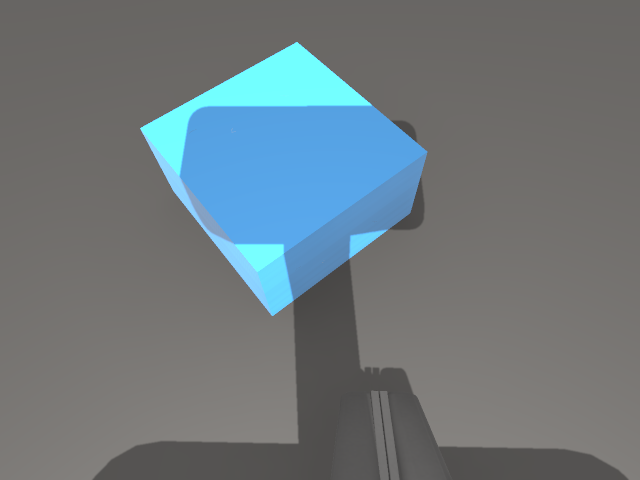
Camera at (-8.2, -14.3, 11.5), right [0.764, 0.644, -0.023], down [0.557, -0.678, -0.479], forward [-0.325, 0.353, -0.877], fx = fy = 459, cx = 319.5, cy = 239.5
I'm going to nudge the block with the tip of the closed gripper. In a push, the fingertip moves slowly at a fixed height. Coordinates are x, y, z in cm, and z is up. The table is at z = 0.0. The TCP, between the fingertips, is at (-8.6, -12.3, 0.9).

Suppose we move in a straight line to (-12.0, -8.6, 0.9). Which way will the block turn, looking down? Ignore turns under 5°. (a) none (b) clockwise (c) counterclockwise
c
